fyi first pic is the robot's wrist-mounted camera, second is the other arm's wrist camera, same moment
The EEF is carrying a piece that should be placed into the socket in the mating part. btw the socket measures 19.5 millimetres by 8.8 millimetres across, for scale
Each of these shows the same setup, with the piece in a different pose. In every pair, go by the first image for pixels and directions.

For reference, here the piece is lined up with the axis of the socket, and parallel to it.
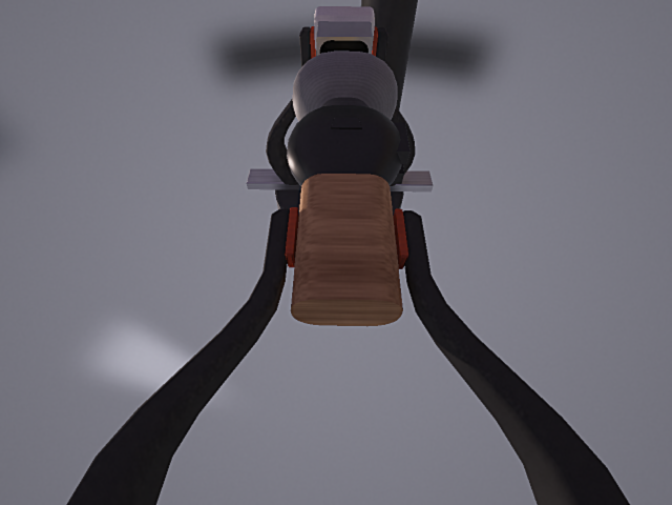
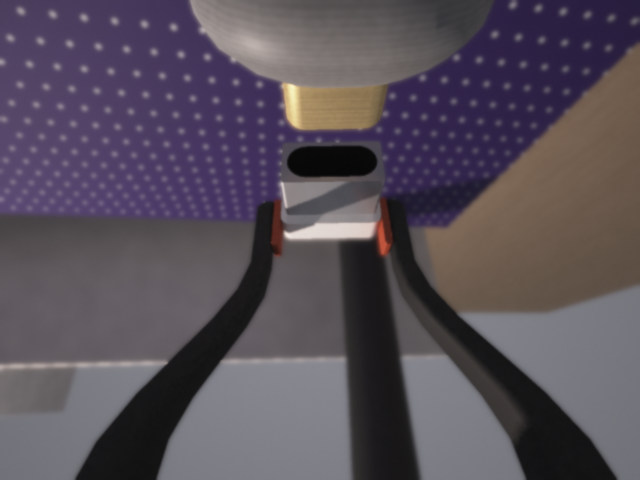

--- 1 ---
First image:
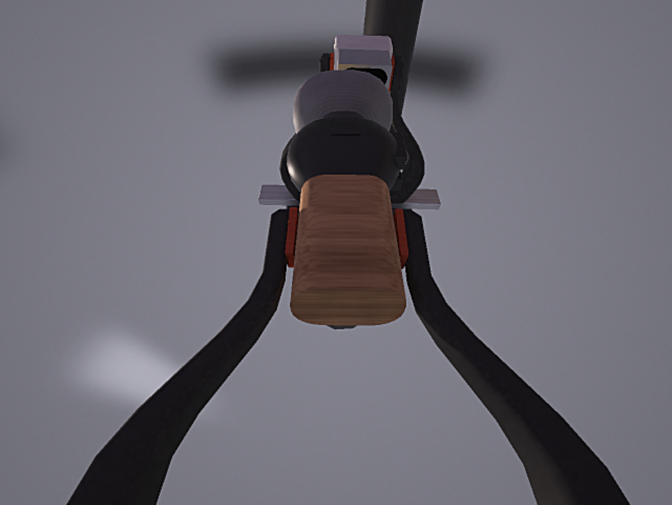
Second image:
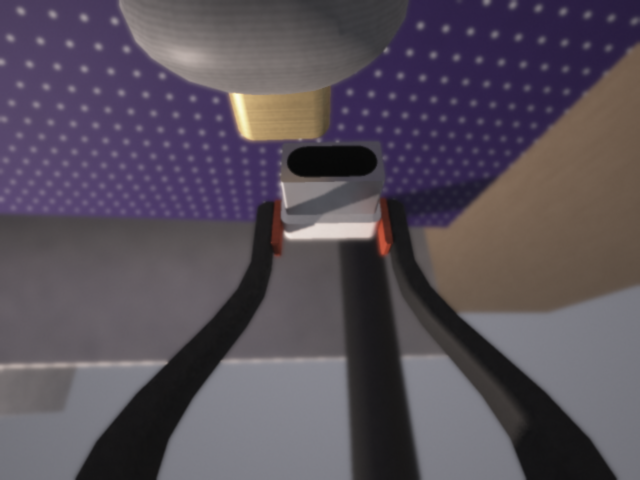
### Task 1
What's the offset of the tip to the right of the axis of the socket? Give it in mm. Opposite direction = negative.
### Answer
-9

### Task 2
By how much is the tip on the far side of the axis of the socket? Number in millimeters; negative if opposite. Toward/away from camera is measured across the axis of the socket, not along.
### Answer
-1

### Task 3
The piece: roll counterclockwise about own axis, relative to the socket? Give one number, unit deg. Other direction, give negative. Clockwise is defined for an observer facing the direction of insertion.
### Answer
1.3

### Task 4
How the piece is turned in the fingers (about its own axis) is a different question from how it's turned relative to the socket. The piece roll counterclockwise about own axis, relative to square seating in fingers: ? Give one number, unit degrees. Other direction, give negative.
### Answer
0.0

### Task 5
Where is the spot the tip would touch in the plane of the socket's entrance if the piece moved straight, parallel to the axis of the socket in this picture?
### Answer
[341, 78]

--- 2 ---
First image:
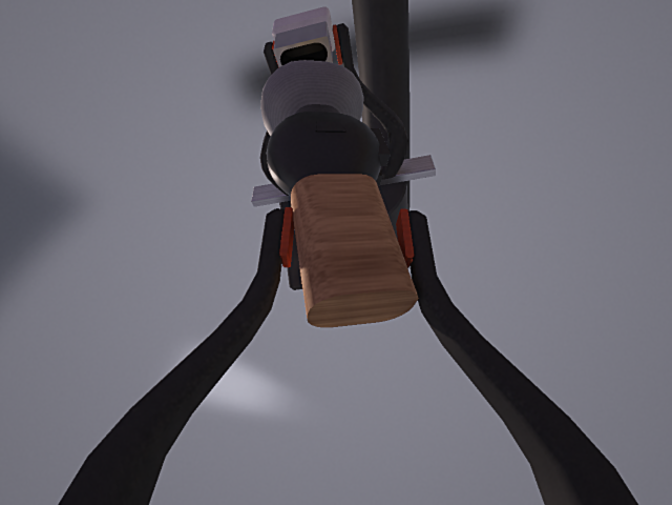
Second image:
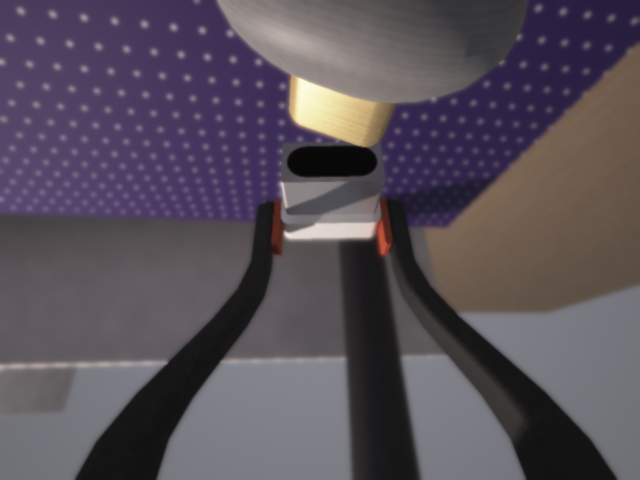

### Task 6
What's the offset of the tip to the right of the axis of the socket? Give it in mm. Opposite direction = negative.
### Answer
1

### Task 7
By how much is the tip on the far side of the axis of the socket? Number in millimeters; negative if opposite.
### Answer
2

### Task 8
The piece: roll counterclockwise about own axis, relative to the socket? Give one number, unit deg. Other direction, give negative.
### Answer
-19.9

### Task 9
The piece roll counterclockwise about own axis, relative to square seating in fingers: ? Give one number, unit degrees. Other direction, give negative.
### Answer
-7.8

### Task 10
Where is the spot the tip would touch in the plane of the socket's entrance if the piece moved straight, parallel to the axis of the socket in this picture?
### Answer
[305, 63]

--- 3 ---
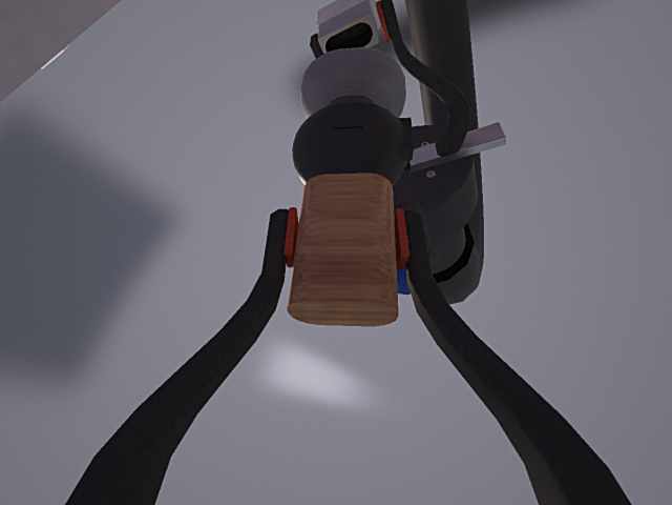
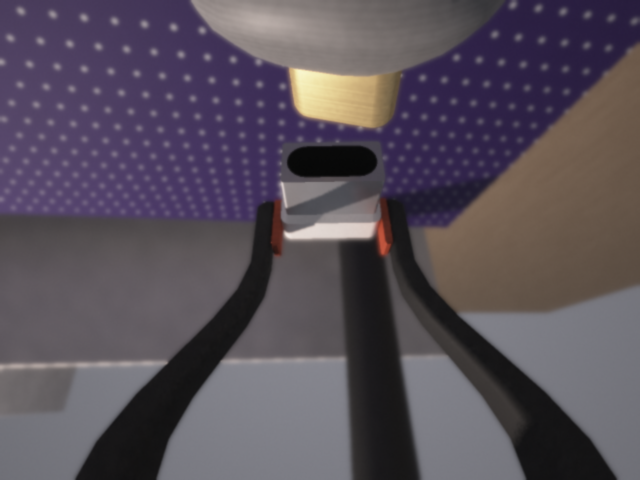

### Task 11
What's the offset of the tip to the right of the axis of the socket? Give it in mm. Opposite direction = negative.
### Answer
2

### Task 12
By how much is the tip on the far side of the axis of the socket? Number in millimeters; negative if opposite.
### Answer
1

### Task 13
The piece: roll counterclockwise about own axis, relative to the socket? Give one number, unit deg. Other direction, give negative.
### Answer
-18.6

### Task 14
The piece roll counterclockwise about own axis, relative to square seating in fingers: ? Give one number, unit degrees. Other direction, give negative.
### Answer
6.2

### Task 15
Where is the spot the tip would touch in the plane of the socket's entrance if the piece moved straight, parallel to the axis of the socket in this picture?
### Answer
[353, 44]

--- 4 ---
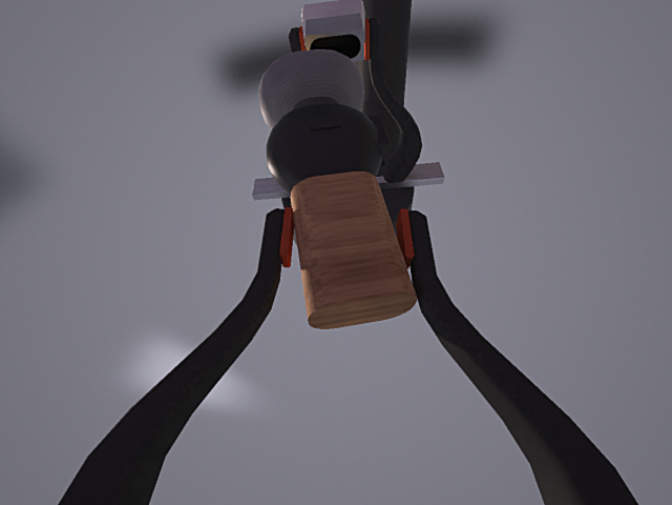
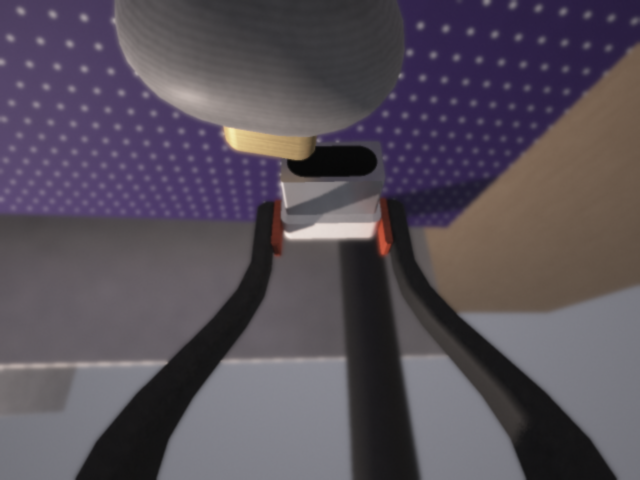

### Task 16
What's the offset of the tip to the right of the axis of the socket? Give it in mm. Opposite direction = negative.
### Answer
-12

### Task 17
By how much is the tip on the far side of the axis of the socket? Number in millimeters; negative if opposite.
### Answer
3

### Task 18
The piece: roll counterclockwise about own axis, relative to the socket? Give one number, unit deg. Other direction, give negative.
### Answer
-5.6

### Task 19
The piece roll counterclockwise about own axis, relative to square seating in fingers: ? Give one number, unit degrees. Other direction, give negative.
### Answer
-0.1

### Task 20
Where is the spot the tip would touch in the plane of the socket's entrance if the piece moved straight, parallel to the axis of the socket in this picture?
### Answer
[304, 56]
